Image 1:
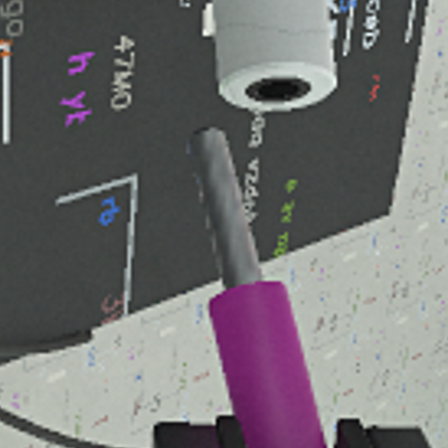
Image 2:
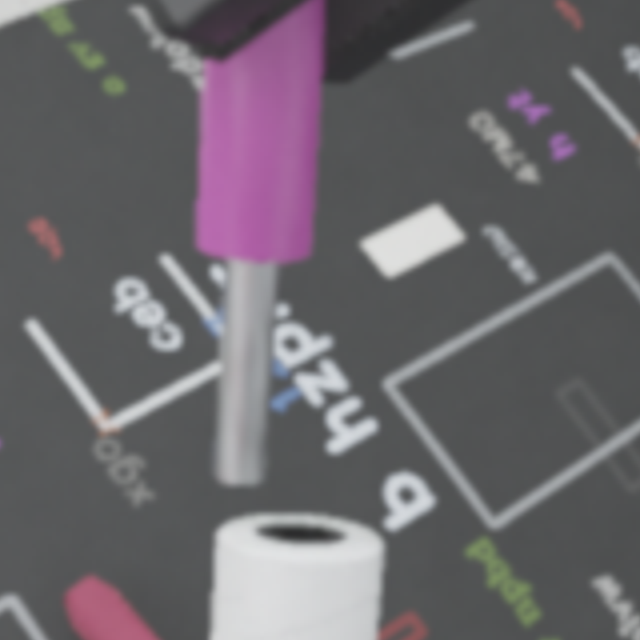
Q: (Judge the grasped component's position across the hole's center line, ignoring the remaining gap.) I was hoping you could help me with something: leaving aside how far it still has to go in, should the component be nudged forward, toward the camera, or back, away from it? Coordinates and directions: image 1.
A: forward
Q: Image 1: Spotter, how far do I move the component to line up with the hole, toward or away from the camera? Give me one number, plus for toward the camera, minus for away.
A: +6.9 mm
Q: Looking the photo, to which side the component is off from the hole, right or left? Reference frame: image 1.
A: Left
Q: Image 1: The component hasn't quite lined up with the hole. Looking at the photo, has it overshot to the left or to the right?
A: It has overshot to the left.
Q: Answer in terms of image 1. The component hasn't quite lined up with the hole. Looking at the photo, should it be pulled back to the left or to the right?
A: It should be pulled back to the right.
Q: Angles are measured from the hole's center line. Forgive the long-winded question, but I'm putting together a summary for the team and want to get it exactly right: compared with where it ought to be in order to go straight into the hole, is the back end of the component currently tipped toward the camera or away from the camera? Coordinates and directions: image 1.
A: Toward
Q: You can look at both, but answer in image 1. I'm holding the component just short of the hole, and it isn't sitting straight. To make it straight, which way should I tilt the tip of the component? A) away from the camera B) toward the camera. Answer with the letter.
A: B
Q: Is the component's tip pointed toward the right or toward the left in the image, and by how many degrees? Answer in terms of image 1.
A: Toward the left, 10°
